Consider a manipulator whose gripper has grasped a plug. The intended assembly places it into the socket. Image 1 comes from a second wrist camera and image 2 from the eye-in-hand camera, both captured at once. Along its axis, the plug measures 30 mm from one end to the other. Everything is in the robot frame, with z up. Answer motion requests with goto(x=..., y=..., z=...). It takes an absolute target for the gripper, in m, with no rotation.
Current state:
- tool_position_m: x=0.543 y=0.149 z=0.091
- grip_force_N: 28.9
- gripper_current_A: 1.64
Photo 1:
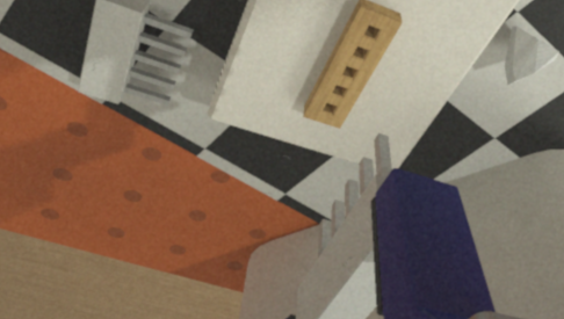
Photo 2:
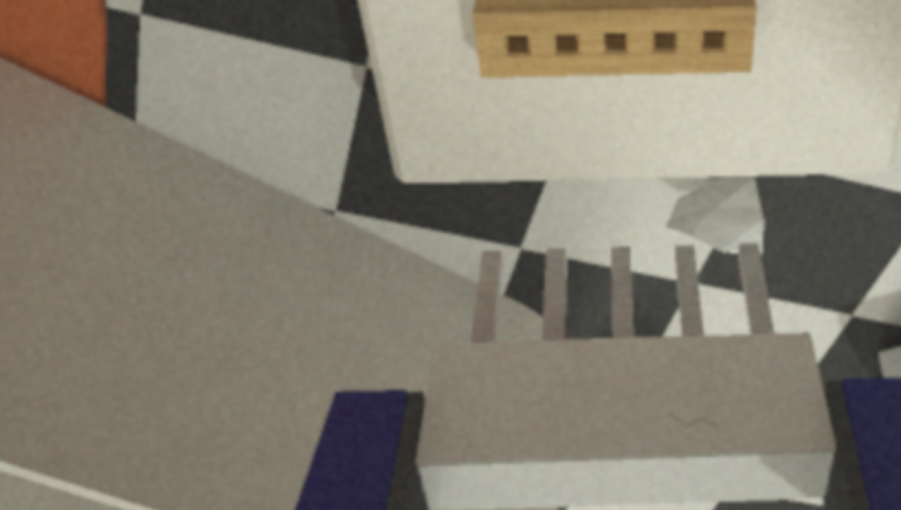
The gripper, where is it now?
x=0.543 y=0.149 z=0.091
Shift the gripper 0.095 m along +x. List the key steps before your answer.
Now at x=0.543 y=0.149 z=0.091
Move by x=0.095 y=0.000 z=0.000
x: 0.543 + 0.095 = 0.638
y: 0.149 + 0.000 = 0.149
z: 0.091 + 0.000 = 0.091
Final answer: goto(x=0.638, y=0.149, z=0.091)
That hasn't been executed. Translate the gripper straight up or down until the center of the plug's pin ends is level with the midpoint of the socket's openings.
goto(x=0.543, y=0.149, z=0.047)
